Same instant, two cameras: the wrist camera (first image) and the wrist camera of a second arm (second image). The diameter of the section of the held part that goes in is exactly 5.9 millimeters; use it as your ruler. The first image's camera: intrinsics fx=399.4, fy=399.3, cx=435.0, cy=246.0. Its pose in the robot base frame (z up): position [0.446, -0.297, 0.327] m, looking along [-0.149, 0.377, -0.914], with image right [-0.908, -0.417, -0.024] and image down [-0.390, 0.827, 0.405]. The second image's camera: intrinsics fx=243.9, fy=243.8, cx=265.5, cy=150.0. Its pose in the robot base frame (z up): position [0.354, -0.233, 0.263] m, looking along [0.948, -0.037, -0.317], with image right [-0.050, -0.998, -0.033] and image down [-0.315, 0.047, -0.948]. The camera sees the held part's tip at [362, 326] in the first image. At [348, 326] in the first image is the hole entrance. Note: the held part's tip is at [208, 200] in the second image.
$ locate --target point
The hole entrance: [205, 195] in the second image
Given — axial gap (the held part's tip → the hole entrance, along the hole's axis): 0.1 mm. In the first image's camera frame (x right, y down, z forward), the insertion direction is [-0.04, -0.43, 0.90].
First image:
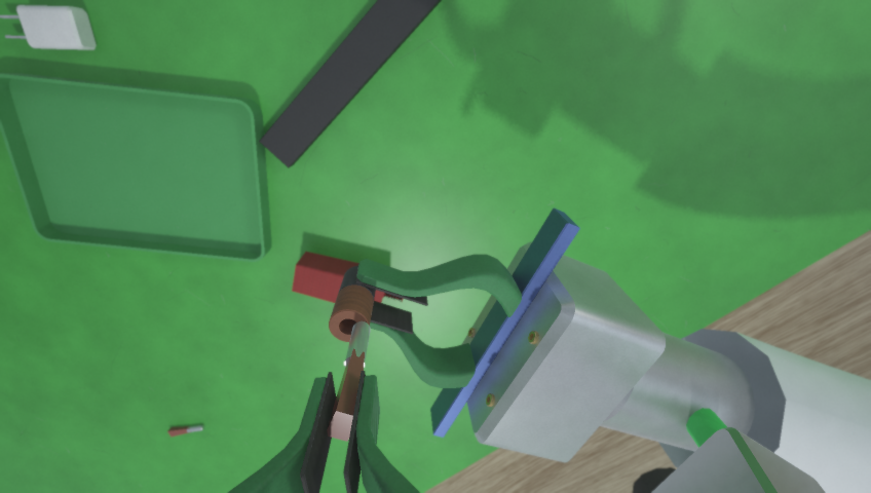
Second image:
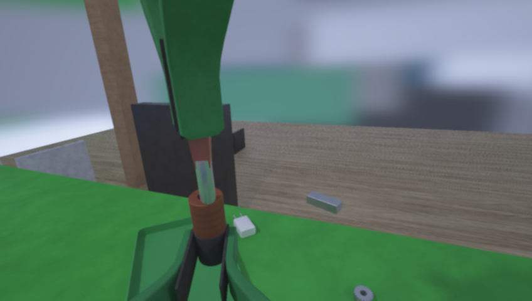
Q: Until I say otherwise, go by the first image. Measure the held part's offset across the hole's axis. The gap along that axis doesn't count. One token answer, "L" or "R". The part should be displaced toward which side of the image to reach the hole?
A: L
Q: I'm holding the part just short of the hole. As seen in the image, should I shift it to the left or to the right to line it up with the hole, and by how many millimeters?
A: To the left, 4 mm
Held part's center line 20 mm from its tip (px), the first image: [353, 368]
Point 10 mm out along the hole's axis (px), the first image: [343, 346]
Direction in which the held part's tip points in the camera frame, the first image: [-0.04, -0.43, 0.90]
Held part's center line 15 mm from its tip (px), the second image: [203, 166]
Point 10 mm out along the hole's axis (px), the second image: [202, 173]
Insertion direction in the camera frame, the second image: [0.03, 0.92, 0.38]
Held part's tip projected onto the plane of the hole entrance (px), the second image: [208, 201]
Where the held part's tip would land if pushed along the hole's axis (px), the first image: [362, 326]
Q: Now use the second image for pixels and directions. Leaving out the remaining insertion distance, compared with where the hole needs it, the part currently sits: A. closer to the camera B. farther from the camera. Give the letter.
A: A
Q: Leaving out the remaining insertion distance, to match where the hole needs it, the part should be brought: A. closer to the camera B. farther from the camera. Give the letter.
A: B
